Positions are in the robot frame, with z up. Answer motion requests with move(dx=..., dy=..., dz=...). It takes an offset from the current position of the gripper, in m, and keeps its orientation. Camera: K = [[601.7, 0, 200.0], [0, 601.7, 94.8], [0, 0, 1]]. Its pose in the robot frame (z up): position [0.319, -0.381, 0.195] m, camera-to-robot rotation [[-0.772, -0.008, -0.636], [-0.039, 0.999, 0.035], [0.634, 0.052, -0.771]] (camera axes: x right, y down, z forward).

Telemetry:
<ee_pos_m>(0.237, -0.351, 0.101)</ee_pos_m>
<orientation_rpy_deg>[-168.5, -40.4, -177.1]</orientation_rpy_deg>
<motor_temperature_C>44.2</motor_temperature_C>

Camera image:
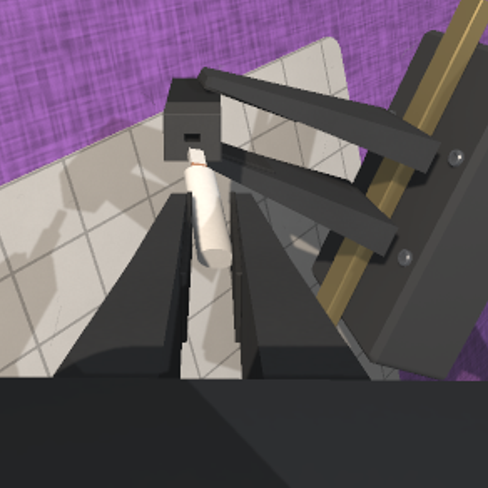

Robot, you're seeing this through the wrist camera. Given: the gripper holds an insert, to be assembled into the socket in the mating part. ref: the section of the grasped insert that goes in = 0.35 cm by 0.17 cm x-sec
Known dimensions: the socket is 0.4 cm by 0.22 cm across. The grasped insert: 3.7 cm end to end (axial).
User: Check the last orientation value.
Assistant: [-168.5, -40.4, -177.1]
